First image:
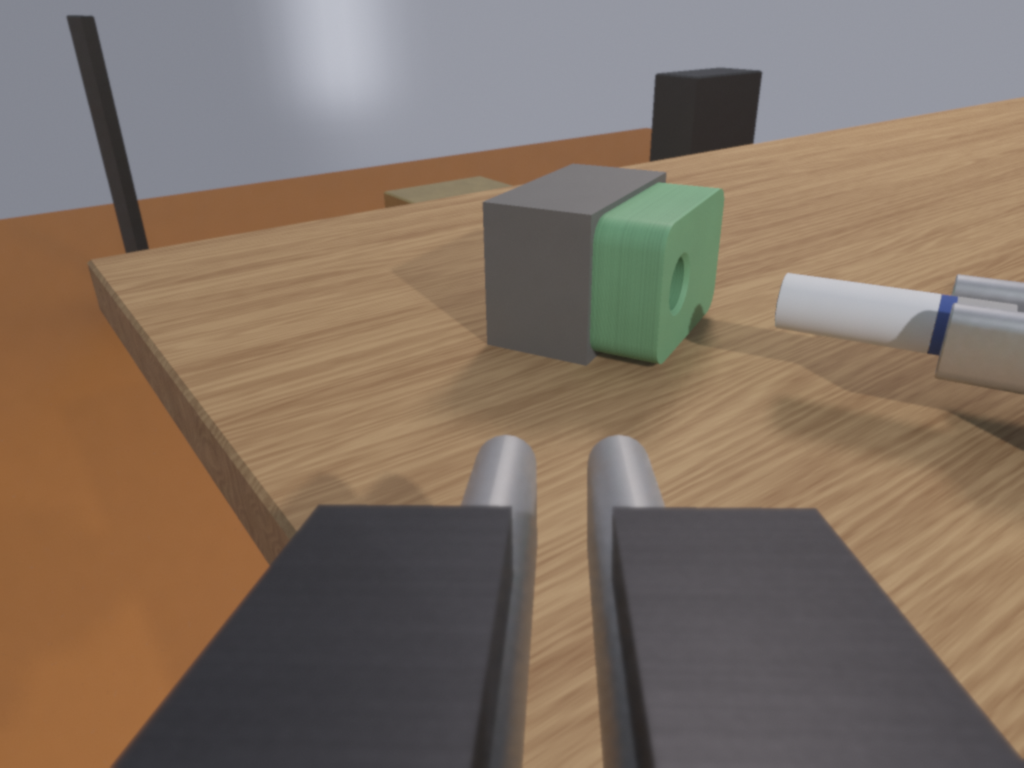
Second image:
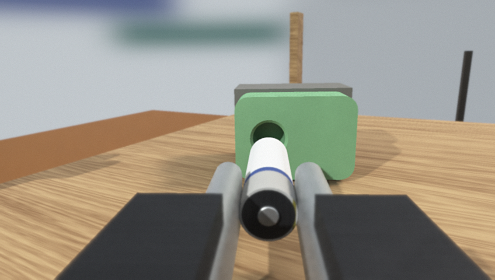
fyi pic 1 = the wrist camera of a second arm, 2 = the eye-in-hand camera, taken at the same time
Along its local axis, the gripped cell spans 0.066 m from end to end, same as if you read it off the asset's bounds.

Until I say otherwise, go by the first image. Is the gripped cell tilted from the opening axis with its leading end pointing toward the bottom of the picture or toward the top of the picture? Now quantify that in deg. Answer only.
0 deg

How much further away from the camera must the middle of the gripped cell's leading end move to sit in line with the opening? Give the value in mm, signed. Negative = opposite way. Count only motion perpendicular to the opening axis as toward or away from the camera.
0
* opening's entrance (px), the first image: (679, 284)
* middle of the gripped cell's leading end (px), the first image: (781, 300)
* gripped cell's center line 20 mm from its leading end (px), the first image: (845, 310)
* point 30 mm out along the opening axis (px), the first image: (767, 297)
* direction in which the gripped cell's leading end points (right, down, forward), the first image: [-0.87, -0.21, 0.44]
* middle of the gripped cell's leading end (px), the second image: (268, 155)
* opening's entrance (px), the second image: (268, 138)
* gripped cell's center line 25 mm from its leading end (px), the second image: (268, 172)
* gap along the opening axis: 35 mm
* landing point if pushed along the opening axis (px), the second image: (268, 138)
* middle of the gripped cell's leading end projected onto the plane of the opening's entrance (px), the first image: (679, 284)
